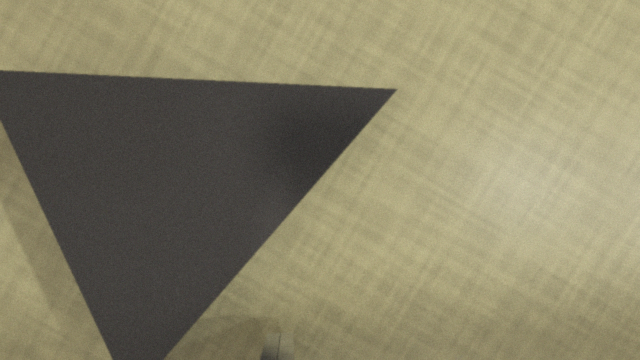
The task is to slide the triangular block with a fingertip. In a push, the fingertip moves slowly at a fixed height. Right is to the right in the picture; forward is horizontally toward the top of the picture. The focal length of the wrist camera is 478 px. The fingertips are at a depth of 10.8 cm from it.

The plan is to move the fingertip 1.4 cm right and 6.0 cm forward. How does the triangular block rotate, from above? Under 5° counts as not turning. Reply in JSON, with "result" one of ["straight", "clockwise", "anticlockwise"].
{"result": "anticlockwise"}
